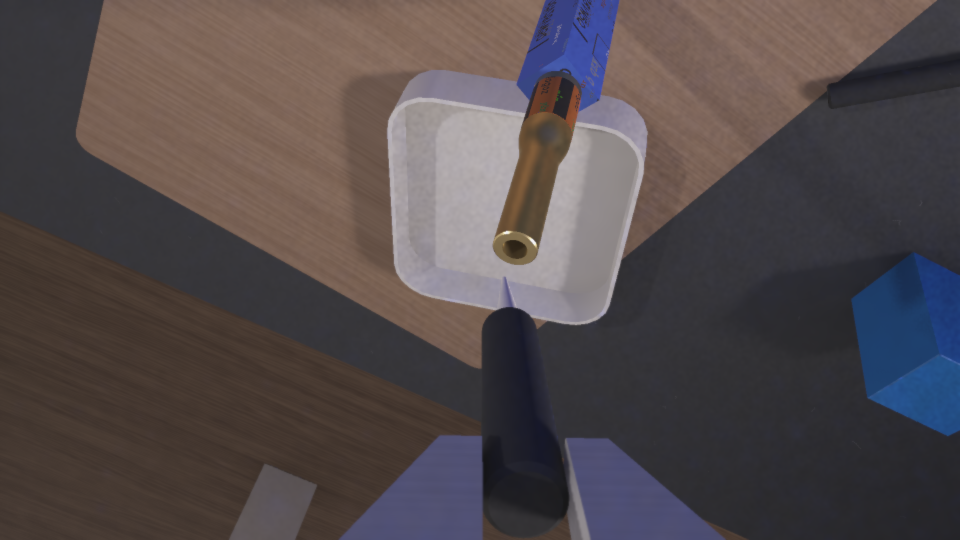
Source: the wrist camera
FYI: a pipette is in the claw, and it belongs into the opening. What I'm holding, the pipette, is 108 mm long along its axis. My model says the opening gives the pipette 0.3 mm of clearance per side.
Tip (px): (504, 278)
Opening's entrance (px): (514, 249)
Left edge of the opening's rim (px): (502, 246)
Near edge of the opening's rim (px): (517, 240)
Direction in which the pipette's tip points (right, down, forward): [0.01, -0.29, 0.96]
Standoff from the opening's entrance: 13 mm
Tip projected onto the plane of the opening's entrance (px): (513, 246)
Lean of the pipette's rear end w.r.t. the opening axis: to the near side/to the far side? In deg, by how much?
Near side, 31 degrees
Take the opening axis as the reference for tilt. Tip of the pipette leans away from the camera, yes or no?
Yes
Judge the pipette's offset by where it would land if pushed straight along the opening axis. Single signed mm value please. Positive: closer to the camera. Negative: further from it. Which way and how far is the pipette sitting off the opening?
1
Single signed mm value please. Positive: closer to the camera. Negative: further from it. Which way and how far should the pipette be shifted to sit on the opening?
-1
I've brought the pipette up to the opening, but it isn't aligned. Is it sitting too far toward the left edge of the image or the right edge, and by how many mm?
The left edge, 1 mm
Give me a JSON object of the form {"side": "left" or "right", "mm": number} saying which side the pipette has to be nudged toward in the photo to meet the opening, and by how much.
{"side": "right", "mm": 1}
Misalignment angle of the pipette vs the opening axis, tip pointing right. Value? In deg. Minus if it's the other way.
-6
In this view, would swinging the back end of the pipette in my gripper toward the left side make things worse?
No
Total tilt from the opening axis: 32 degrees
